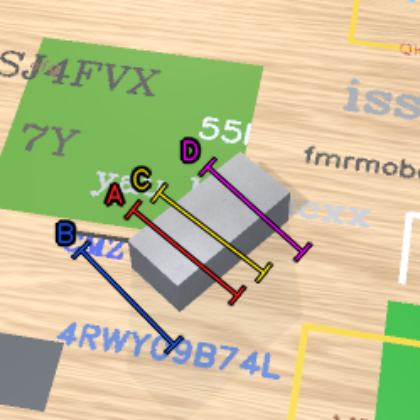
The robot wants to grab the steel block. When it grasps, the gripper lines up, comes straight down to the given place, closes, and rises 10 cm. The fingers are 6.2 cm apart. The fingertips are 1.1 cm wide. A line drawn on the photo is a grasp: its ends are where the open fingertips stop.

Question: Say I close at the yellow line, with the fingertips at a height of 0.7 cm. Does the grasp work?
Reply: Yes.
